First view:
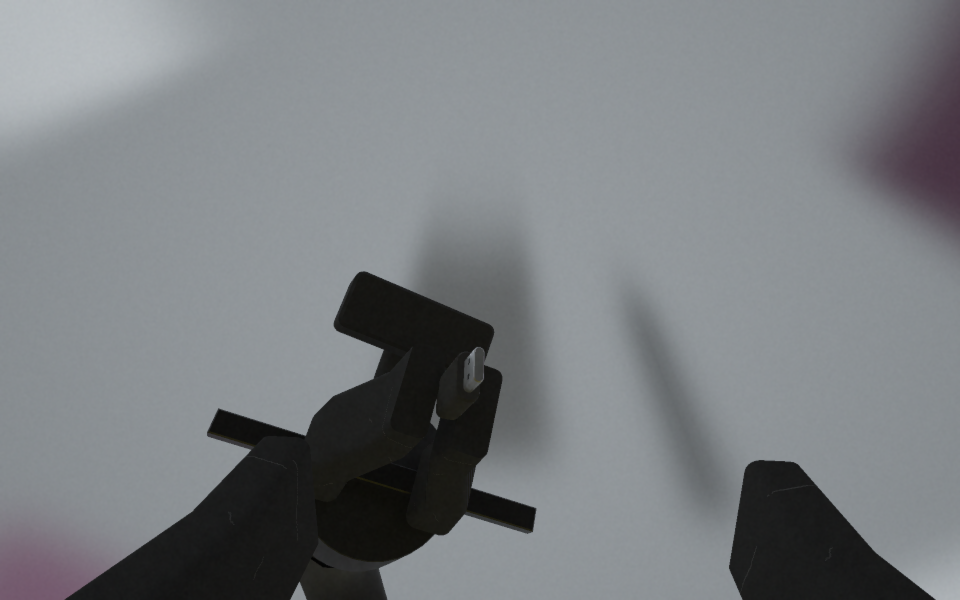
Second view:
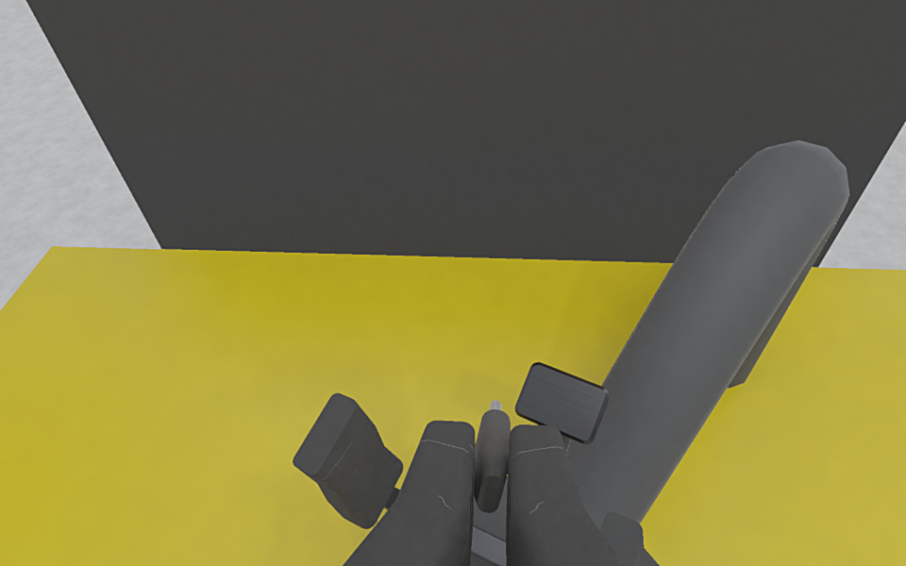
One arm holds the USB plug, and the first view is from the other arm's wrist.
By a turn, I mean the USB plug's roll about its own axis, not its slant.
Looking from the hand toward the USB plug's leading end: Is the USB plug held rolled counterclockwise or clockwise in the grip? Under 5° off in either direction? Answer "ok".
Clockwise
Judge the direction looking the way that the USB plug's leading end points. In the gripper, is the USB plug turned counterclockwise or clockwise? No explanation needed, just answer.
Clockwise
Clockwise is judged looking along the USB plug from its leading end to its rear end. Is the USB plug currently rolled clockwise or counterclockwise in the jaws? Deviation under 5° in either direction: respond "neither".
Counterclockwise
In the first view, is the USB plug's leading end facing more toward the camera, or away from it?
Toward
